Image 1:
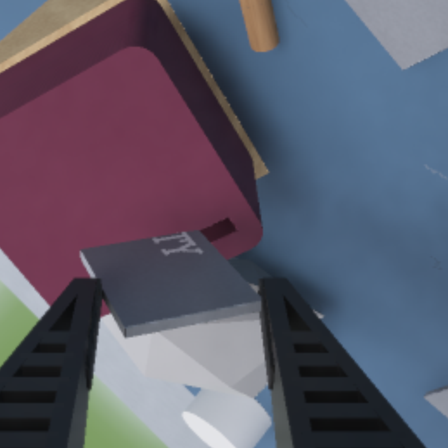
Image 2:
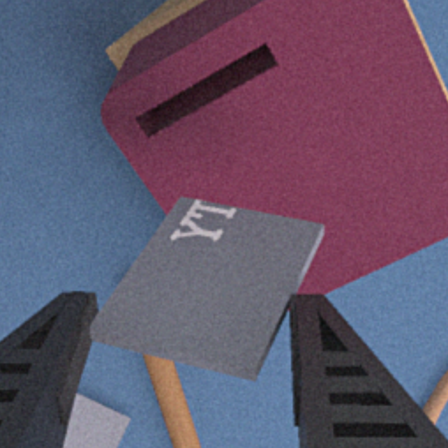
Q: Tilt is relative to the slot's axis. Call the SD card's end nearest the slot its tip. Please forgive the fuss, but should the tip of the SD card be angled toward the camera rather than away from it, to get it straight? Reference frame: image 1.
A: Yes

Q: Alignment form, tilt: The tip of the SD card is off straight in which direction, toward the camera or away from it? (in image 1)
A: The tip is off straight by 12° away from the camera.

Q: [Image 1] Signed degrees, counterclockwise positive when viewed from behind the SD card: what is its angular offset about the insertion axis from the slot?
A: -30

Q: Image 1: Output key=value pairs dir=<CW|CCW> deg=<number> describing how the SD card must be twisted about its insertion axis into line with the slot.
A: dir=CCW deg=30

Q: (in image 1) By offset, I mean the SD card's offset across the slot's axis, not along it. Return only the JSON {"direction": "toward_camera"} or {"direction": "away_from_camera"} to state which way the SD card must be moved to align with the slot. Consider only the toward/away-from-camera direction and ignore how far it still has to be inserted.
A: {"direction": "away_from_camera"}

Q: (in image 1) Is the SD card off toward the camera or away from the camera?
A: toward the camera

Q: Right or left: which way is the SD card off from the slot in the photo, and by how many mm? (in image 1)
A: Left, 8.6 mm

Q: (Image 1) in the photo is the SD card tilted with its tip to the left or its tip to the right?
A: left

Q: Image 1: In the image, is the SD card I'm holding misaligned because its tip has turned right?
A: No

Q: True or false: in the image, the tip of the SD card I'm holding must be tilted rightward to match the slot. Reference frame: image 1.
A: True
